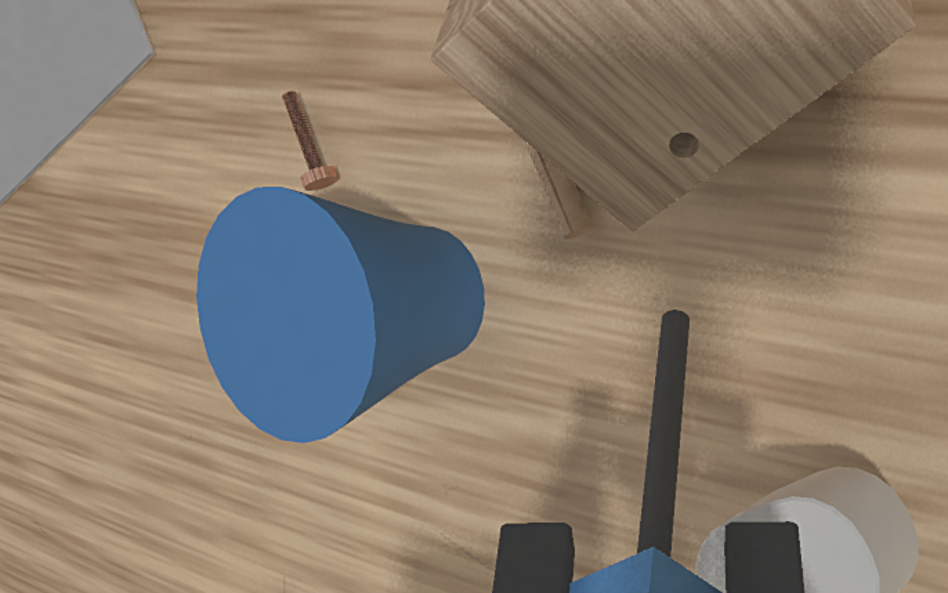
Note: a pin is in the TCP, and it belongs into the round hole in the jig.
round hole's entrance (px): (684, 145)
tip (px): (675, 320)
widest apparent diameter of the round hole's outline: 30 px
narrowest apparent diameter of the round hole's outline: 25 px
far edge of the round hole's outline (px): (683, 157)
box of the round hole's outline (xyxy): [669, 132, 699, 157]
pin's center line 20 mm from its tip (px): (666, 418)
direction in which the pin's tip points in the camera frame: [0.11, -0.76, 0.64]
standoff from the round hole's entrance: 42.5 mm
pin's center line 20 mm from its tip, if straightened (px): (672, 416)
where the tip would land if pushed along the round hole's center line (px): (681, 157)
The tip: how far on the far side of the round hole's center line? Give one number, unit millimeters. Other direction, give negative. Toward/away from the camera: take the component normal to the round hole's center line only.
2.6
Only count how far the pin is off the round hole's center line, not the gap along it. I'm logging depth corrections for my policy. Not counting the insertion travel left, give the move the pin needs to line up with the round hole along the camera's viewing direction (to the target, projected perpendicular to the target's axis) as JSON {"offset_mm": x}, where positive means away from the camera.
{"offset_mm": -2.6}
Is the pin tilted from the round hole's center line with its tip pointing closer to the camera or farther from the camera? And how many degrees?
1.4° closer
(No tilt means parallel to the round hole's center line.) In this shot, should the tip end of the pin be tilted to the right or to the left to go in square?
It should be tilted to the left.
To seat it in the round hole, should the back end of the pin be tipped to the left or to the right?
right
